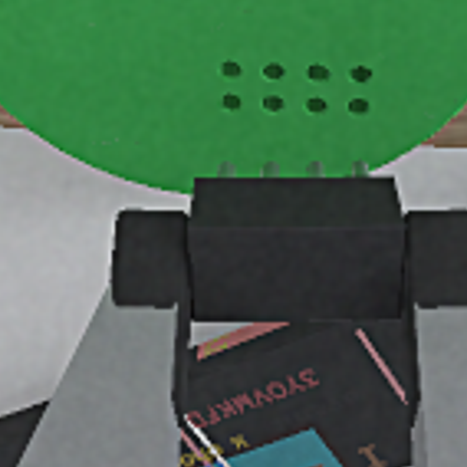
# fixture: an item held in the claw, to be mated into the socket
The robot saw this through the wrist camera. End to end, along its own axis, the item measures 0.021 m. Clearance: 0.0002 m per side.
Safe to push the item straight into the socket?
No. Tilt the item's tail end 20 degrees to the far side, pivoting on its leading end. Shift the item 7.2 mm to the near side. Then slide it straight in.
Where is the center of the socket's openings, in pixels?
(294, 90)
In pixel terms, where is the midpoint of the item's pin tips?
(293, 188)
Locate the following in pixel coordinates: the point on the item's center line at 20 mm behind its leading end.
(296, 274)
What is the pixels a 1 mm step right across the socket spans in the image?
8.5
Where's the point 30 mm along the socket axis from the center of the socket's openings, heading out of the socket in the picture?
(285, 287)
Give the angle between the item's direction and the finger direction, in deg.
32 degrees
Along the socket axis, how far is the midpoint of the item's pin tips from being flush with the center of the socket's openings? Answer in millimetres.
9.2 mm
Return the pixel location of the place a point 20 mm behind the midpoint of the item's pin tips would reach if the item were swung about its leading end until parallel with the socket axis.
(287, 325)
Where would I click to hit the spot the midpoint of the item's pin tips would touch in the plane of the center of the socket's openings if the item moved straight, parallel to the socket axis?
(295, 134)
